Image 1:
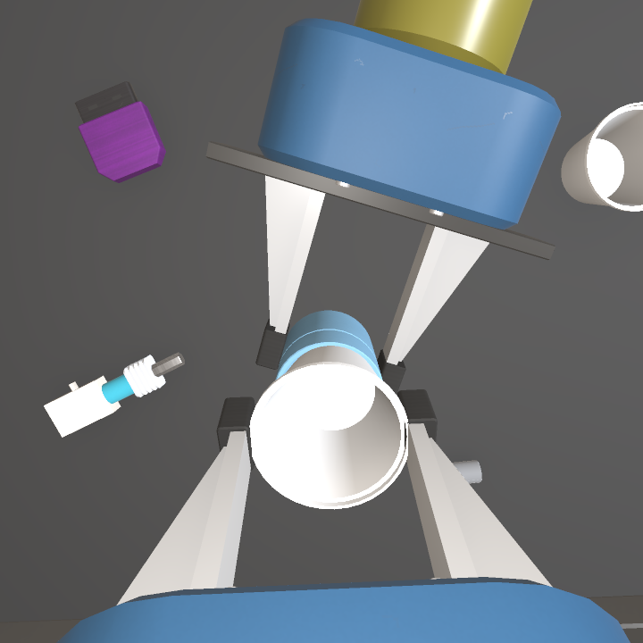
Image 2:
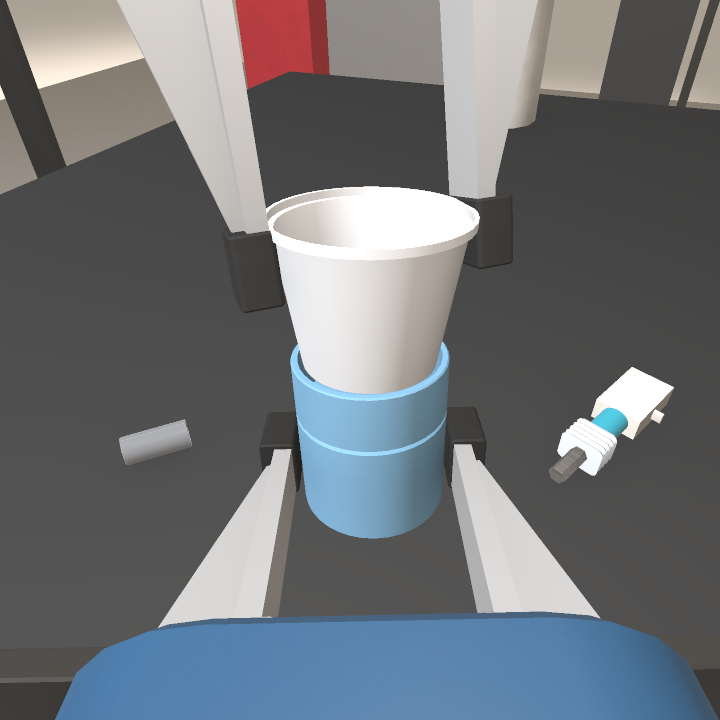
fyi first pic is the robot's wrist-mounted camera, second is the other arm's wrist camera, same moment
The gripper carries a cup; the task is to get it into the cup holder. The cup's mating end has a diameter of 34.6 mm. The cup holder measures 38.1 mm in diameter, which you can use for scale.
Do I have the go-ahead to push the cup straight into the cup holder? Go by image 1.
Not yet. Shift the cup 3 mm farther from the camera. Then push it straight in.
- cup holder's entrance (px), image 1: (328, 395)
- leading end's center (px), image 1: (331, 389)
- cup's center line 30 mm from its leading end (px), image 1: (329, 428)
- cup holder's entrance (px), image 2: (369, 353)
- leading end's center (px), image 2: (369, 356)
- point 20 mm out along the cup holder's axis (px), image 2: (367, 283)
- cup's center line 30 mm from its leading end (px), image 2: (369, 244)
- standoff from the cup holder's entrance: 1 mm
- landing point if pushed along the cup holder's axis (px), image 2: (369, 358)
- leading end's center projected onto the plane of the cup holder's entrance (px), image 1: (331, 388)
